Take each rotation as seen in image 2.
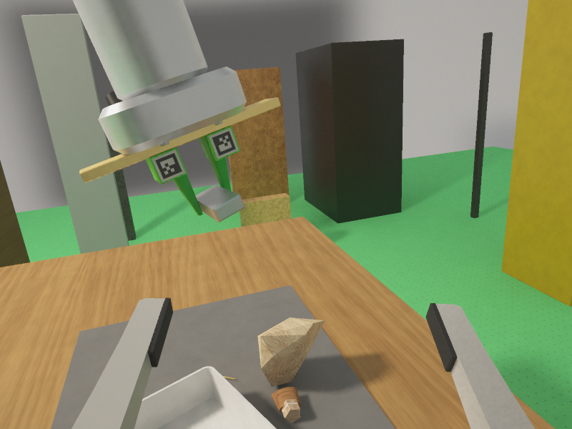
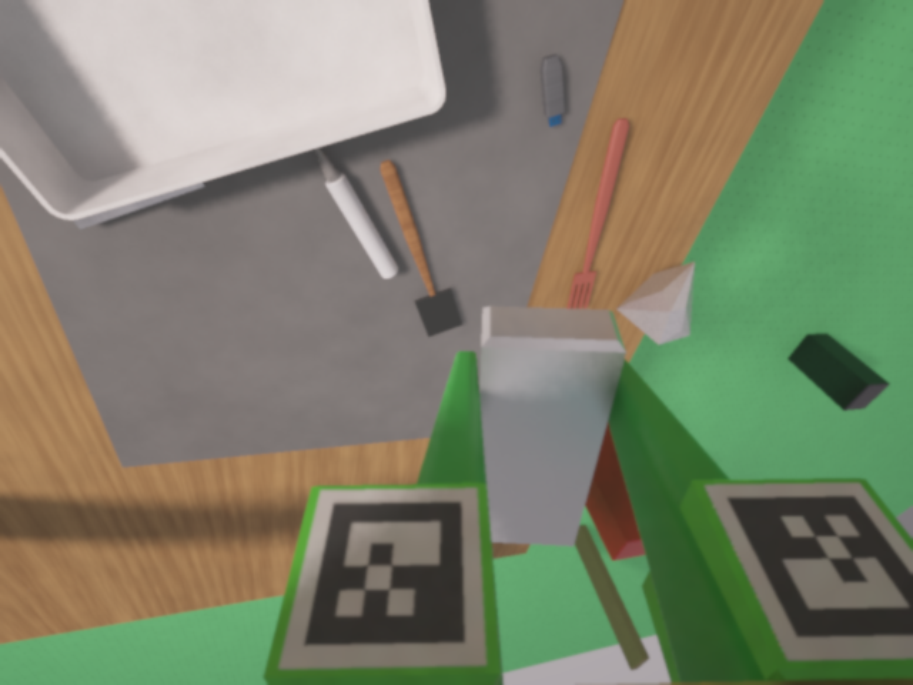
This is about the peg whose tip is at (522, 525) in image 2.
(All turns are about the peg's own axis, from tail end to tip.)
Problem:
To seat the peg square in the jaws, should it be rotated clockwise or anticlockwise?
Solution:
anticlockwise
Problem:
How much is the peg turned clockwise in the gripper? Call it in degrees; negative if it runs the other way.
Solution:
4
